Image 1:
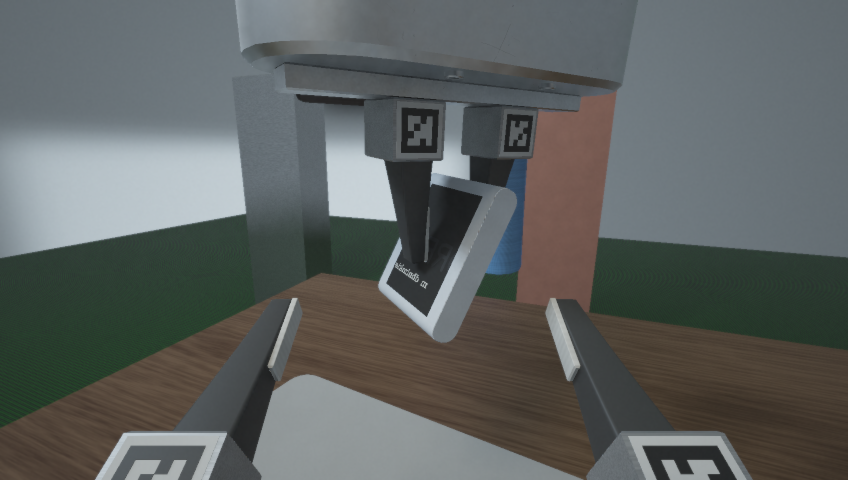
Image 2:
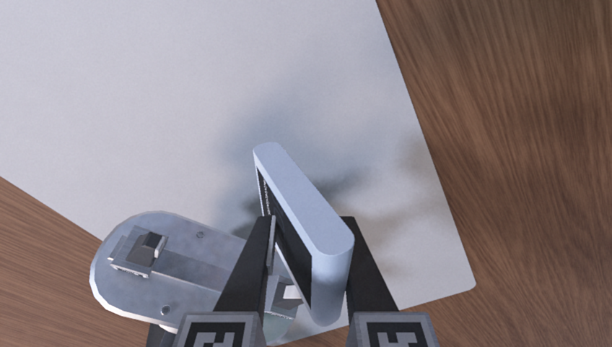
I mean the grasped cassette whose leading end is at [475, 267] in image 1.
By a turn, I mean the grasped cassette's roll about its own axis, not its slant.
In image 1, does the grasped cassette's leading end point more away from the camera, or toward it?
toward

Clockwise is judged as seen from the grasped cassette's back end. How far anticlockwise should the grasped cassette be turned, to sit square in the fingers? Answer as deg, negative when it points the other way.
-28
